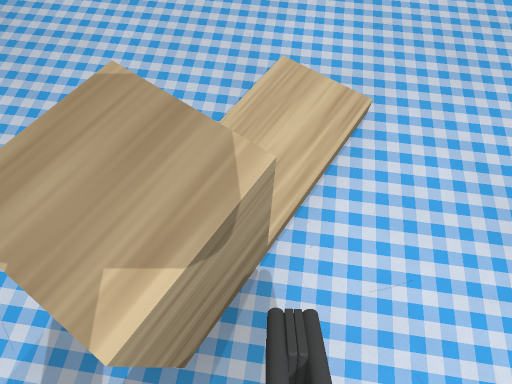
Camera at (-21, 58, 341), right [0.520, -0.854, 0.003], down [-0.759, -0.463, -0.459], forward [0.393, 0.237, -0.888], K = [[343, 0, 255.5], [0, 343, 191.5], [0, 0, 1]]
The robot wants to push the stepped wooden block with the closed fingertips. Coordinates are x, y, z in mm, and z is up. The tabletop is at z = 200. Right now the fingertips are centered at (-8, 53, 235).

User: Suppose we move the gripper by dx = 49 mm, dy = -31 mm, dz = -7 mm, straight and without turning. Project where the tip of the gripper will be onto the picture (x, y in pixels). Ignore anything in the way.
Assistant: (438, 255)

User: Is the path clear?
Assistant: Yes

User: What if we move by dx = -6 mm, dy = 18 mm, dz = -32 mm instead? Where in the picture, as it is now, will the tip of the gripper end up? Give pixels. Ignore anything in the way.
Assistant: (233, 330)

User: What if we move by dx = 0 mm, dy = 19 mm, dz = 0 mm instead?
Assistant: (235, 299)
